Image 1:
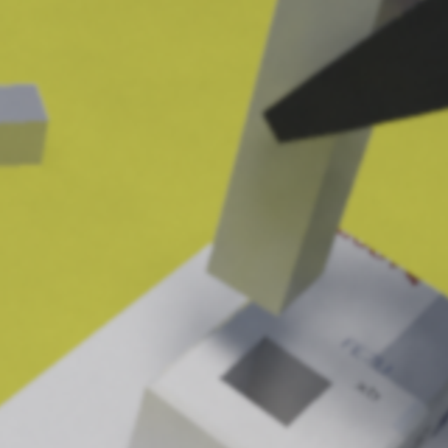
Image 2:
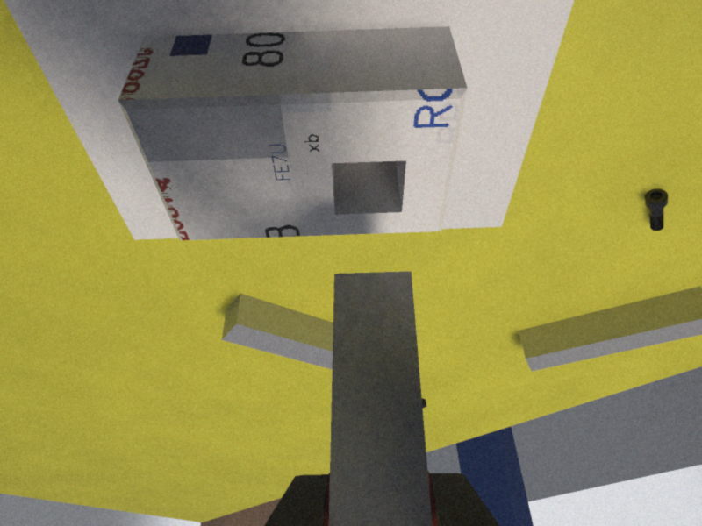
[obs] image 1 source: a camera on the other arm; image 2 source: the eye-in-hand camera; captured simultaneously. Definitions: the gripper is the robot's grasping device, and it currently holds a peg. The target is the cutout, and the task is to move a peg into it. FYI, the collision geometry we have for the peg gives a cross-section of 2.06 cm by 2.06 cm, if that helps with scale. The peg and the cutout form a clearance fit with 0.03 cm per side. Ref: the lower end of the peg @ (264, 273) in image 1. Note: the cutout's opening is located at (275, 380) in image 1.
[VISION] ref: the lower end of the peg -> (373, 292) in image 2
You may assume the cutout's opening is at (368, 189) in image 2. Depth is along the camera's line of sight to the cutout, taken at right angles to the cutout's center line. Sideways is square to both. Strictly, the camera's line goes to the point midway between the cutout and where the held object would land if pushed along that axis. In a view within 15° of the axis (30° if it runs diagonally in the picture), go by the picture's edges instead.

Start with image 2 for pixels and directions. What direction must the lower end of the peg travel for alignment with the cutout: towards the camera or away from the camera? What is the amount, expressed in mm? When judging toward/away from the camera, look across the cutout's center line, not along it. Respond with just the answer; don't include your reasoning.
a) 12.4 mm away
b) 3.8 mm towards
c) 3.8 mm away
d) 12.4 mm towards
d
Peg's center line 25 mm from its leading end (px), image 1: (288, 192)

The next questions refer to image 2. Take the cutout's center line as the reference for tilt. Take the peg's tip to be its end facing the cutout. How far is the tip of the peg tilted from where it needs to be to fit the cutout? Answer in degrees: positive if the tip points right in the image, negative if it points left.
+1.9°

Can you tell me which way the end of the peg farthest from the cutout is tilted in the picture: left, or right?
Left
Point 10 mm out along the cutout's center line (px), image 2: (370, 213)

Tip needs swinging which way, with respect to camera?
Away from the camera.

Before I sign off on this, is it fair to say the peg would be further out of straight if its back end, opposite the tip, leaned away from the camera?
Yes
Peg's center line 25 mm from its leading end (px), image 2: (375, 375)
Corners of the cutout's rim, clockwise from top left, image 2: (331, 163), (406, 160), (401, 212), (334, 214)
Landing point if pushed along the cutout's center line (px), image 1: (236, 352)
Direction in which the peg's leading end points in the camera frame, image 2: [0.00, -0.82, 0.58]

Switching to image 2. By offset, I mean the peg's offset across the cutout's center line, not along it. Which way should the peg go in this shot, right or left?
It should go right.

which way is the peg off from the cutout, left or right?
left
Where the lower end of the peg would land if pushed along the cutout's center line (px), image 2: (368, 217)
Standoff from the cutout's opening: 29.1 mm
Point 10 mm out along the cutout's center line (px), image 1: (286, 355)

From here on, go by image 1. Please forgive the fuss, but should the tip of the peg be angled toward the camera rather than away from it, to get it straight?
No

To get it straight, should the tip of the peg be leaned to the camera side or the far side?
Lean it 2.6° to the far side.
